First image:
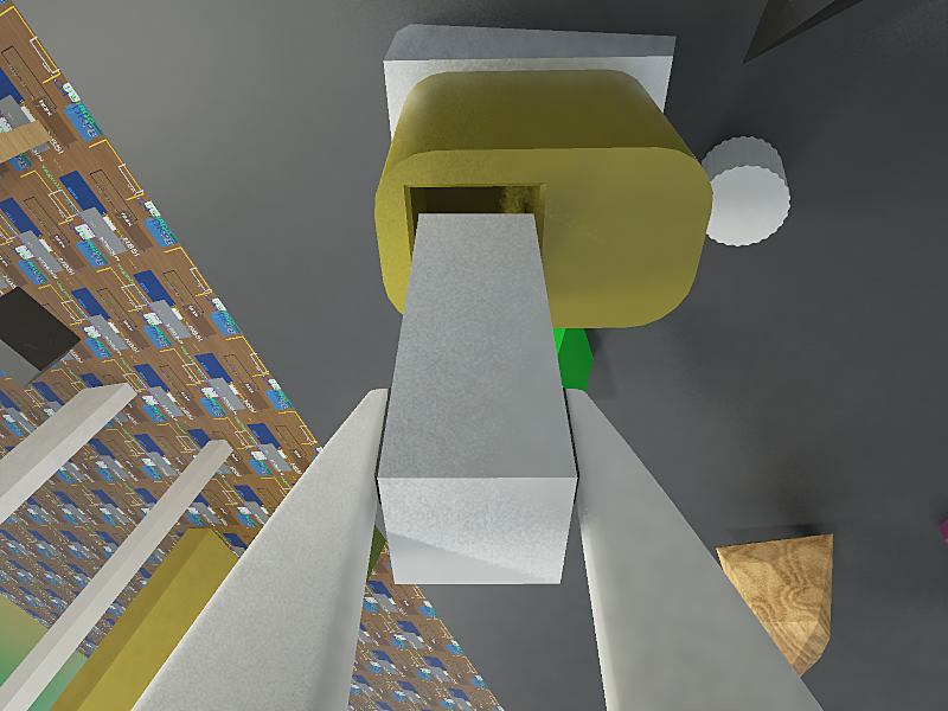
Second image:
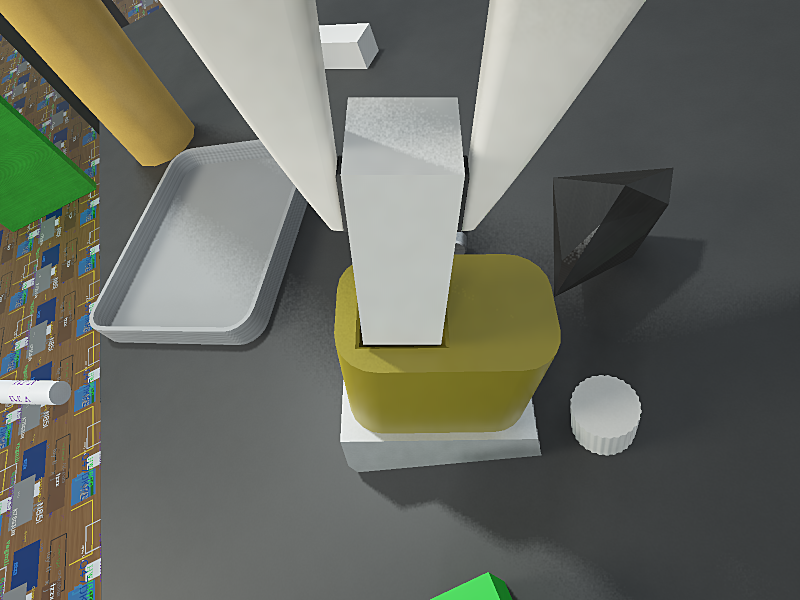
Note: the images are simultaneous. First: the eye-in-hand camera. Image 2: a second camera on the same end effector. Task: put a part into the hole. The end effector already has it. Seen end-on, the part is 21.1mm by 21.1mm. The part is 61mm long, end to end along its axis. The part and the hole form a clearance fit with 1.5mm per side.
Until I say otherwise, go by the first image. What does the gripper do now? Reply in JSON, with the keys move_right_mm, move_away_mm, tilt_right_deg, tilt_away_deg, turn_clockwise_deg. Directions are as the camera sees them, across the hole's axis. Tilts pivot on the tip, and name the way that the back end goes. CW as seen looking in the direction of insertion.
{"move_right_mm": -0.1, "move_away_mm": -2.4, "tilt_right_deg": 0, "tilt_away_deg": 0, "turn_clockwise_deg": -1}
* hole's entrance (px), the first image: (476, 247)
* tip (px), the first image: (476, 263)
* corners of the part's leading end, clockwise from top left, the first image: (419, 213), (533, 213), (527, 307), (425, 307)
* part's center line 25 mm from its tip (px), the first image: (476, 342)
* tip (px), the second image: (402, 311)
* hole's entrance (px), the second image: (401, 308)
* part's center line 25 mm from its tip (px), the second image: (402, 257)
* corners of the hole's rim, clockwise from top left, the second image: (361, 274), (441, 273), (446, 344), (358, 345)
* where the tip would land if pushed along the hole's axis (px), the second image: (402, 315)
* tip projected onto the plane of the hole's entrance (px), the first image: (476, 257)

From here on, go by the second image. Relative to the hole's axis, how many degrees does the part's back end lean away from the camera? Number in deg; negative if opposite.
0.0

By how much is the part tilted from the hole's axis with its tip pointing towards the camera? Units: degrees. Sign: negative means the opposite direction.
0.0
